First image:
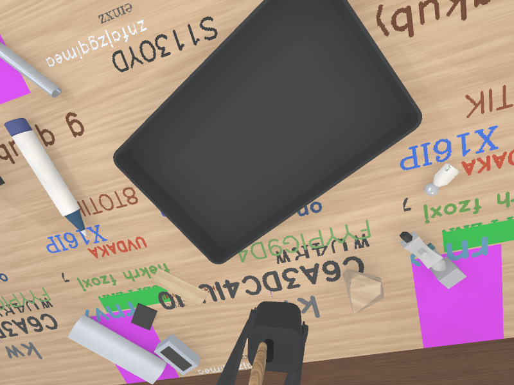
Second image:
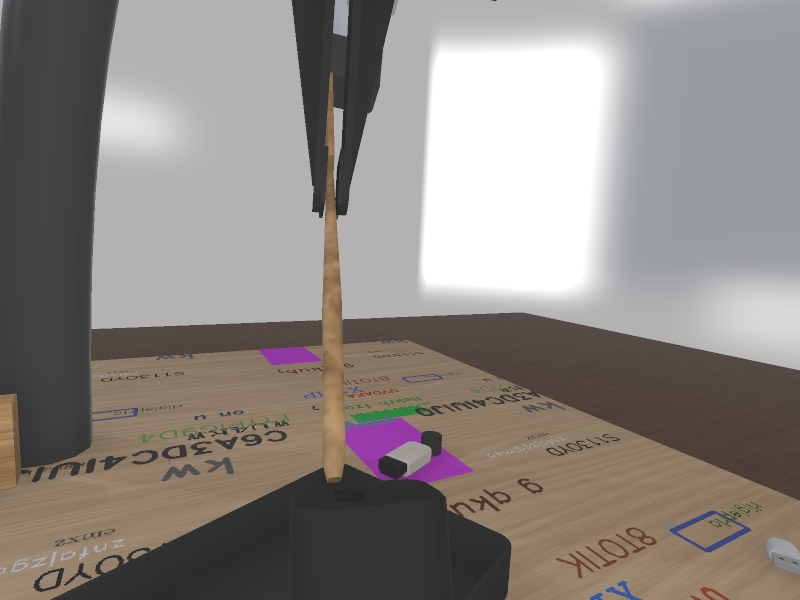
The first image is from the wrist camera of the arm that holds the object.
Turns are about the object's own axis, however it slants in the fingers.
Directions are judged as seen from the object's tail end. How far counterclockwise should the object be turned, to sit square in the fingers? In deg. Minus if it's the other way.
3

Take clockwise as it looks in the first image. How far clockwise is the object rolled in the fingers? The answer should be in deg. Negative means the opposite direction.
3

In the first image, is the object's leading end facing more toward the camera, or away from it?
Away
